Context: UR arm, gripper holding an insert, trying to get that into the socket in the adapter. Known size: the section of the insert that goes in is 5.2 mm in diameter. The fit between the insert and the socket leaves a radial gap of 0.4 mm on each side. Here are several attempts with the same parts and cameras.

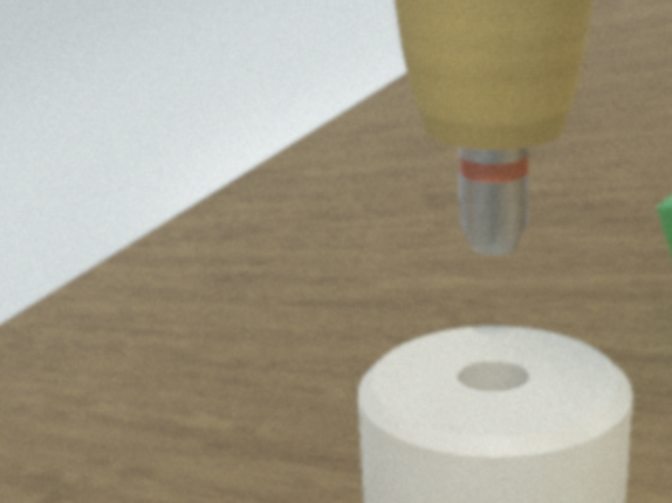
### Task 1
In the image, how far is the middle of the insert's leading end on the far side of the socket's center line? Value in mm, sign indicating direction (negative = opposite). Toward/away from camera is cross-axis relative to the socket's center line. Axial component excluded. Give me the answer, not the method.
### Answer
0

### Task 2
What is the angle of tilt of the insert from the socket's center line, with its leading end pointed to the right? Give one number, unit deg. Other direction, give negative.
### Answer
0

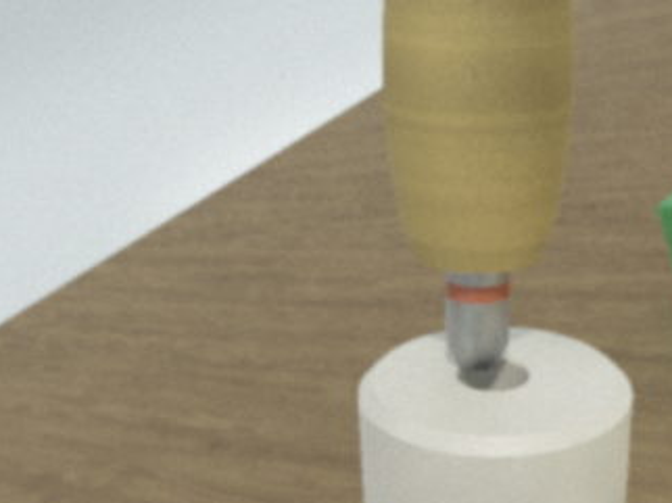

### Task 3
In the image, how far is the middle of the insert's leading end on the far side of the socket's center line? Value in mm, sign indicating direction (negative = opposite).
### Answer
1

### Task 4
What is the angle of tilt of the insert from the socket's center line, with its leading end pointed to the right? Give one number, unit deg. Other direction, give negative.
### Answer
0

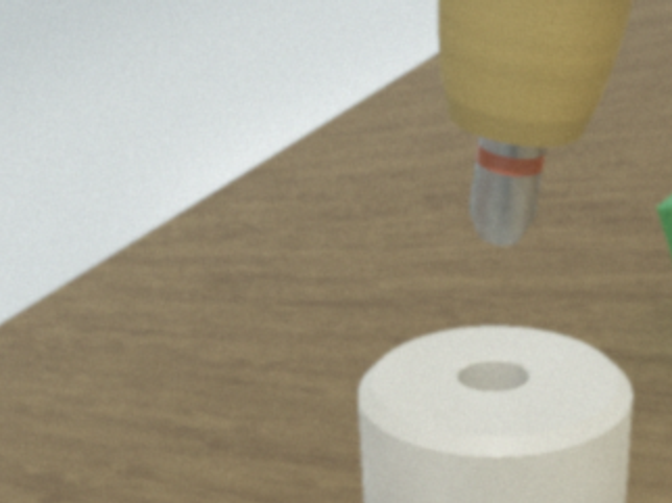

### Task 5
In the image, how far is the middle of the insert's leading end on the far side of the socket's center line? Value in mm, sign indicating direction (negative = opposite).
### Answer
3

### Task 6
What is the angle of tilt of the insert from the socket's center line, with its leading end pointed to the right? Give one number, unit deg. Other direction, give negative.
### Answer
-8

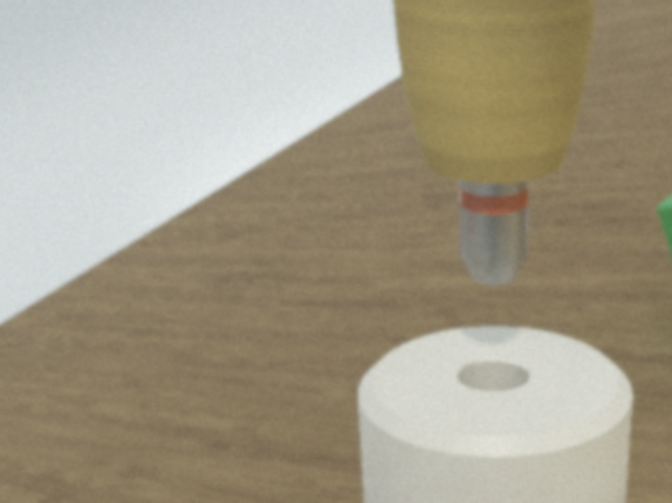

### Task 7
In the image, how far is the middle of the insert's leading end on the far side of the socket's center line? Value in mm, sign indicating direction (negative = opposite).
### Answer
0

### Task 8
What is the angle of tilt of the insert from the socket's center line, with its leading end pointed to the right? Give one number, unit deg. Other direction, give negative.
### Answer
0

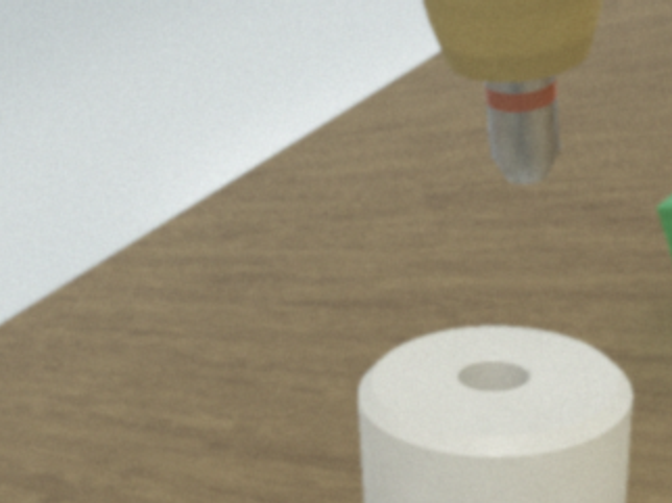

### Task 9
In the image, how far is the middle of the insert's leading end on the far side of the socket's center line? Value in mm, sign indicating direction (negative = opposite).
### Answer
1

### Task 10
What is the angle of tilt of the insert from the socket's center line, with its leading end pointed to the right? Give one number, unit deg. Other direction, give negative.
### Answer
5

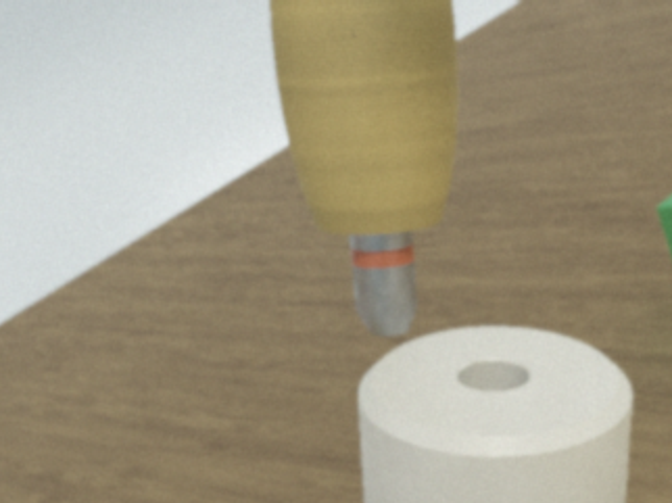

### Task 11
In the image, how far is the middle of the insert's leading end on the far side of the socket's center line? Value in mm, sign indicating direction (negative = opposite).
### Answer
7

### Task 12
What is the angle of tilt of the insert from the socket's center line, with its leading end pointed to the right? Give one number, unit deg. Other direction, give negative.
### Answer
3

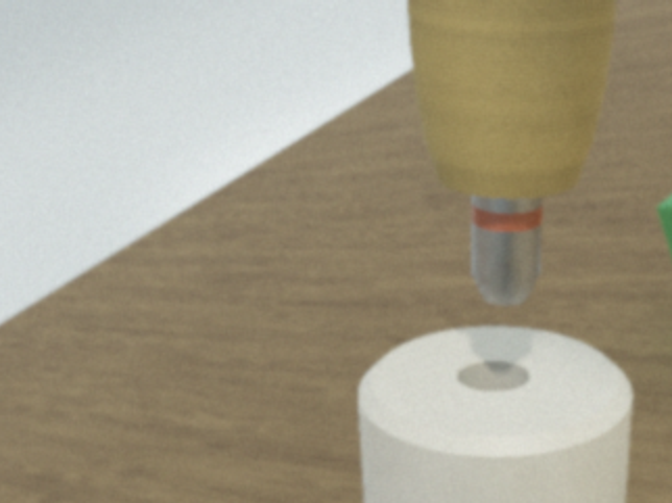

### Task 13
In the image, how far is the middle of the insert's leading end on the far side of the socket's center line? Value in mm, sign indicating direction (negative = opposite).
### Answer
-4

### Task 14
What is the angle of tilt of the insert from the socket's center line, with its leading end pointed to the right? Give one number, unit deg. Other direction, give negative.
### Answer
-1

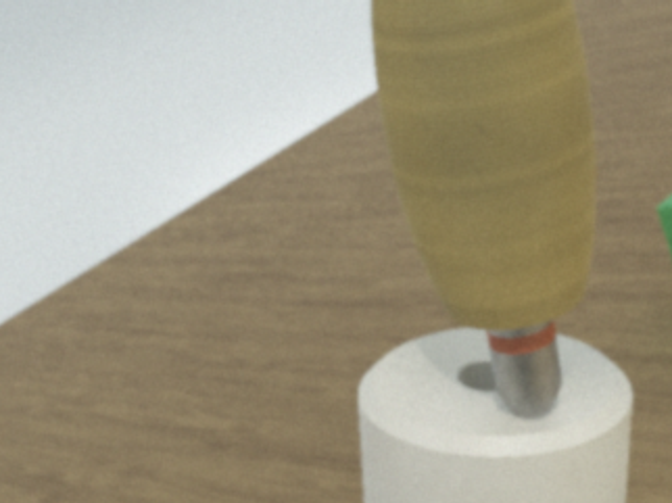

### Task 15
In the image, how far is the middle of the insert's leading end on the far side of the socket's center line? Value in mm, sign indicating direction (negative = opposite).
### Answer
-7

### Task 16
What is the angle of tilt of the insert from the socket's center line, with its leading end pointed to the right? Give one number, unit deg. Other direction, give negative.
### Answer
9
